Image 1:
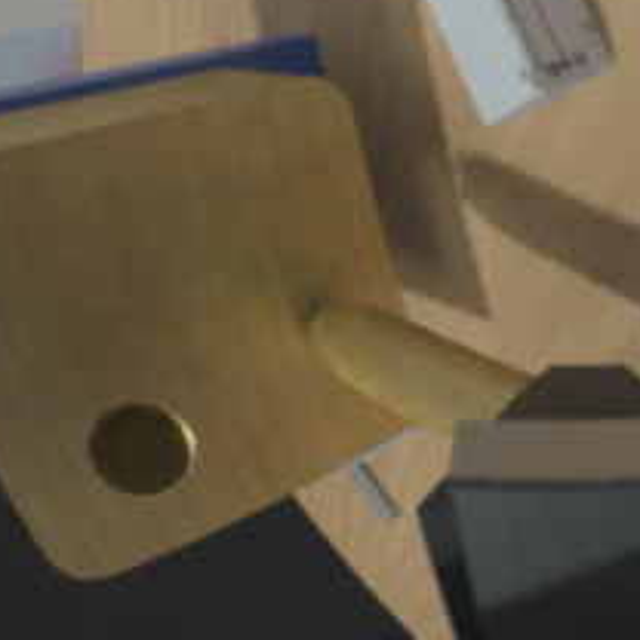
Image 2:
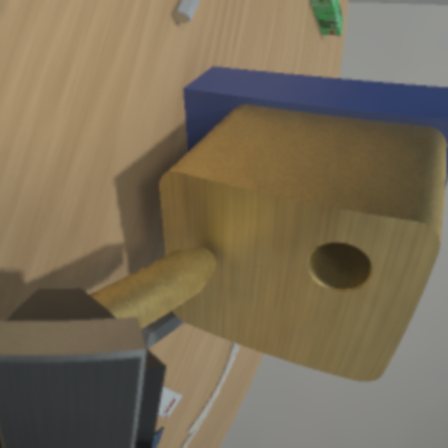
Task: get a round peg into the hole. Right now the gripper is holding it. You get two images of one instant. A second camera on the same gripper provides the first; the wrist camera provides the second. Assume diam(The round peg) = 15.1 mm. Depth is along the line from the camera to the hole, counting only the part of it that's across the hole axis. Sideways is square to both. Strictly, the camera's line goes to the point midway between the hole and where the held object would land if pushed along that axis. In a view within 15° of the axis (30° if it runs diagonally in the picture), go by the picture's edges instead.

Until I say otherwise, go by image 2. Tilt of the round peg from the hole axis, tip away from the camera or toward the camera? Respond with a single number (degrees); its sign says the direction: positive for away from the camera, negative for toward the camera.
+8
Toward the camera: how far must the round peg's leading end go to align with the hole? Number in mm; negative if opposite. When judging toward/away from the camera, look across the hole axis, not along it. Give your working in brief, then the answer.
Image 2: tip at (204, 260), hole at (339, 268)
Image 1: tip at (330, 324), hole at (141, 452)
Let g be the gap along the axis, d the offset away from image 2's camera, and s the offset to the right in image 2
s ≈ -36.1 mm
In image 2 it looks 11.8 mm out along the axis: 0.72 g + 0.68 d + 0.14 s = 11.8
In image 1 it looks -3.7 mm out along the axis: 0.5 g - 0.79 d - 0.35 s = -3.7
Solving: g = 2.4 mm, d = 22.2 mm
Answer: +22.2
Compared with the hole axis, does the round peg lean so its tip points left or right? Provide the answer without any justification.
right
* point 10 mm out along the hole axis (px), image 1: (160, 480)
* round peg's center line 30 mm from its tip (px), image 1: (461, 394)
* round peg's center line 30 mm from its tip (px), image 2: (133, 302)
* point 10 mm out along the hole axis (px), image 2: (328, 294)
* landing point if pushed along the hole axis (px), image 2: (208, 255)
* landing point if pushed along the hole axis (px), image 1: (324, 321)
